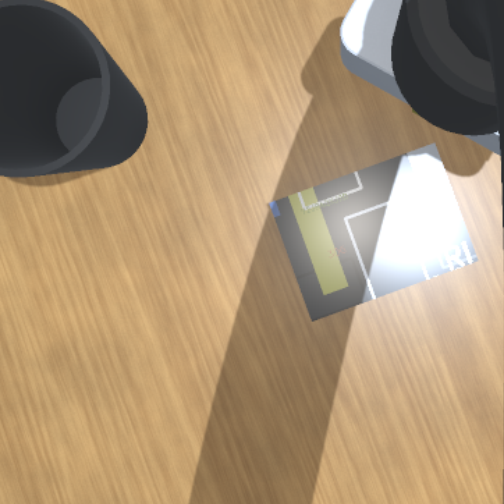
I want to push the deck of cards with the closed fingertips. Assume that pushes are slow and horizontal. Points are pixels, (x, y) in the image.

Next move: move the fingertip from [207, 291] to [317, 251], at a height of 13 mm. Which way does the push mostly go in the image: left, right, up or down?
right

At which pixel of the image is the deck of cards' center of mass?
[372, 231]

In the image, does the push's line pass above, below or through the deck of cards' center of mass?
Through it

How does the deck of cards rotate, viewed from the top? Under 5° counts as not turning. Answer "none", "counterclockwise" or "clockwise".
none
